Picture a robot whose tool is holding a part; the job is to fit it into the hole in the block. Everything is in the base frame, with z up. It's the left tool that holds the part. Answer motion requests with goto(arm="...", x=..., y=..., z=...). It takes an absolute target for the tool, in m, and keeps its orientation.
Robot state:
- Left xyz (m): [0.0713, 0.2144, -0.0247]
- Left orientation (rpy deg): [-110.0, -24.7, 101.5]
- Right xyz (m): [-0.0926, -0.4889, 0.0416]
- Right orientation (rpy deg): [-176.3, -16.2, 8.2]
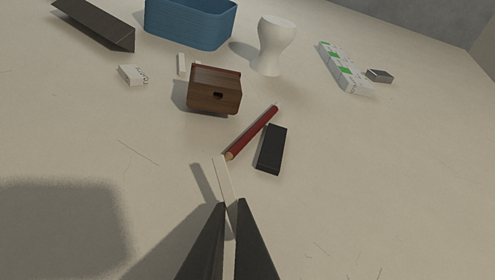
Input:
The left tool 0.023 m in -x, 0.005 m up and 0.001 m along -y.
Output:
goto(arm="left", x=0.0483, y=0.2134, z=-0.0197)
